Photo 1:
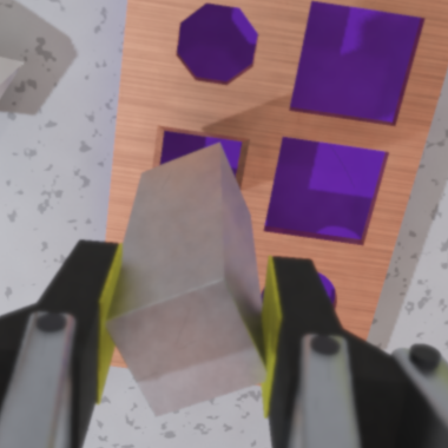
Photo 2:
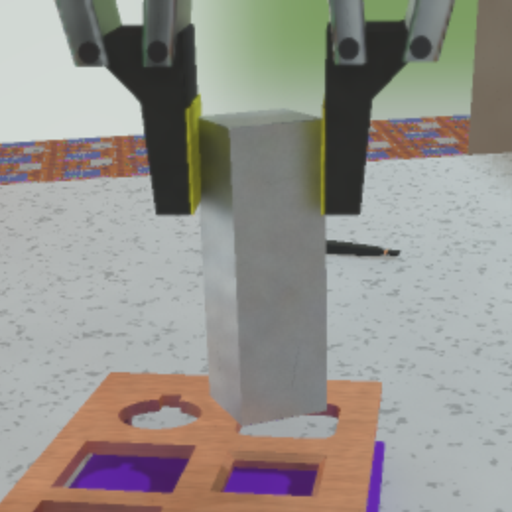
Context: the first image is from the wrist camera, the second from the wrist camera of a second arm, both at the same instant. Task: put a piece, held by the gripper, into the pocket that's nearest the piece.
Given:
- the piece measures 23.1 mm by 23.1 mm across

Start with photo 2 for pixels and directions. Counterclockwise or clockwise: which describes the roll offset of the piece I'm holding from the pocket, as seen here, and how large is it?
Counterclockwise, 31°.
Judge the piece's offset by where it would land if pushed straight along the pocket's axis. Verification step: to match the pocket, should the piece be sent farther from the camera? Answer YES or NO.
YES
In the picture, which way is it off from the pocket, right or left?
left
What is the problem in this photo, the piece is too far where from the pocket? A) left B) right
A
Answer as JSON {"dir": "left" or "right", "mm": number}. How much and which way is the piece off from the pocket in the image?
{"dir": "left", "mm": 1}
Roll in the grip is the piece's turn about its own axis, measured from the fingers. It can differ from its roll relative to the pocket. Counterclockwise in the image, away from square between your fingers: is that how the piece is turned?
Yes
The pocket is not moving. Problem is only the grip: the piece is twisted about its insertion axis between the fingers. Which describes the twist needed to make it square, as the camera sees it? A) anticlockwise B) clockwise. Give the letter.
B
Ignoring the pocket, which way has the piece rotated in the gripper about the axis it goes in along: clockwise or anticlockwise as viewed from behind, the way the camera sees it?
anticlockwise
